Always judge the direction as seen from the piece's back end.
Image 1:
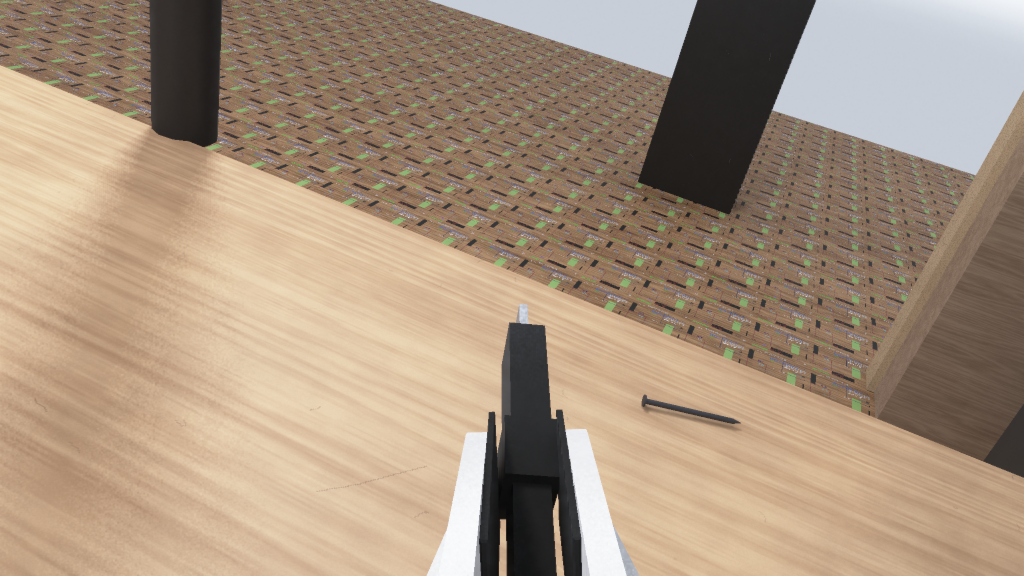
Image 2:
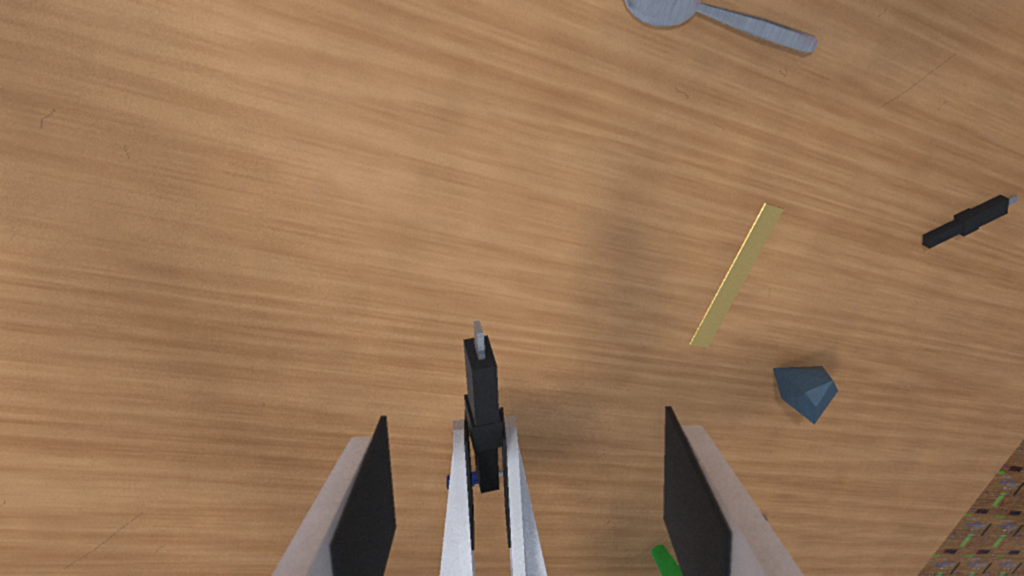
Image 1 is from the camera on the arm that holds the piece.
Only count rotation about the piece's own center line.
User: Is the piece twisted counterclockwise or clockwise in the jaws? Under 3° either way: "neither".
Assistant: clockwise
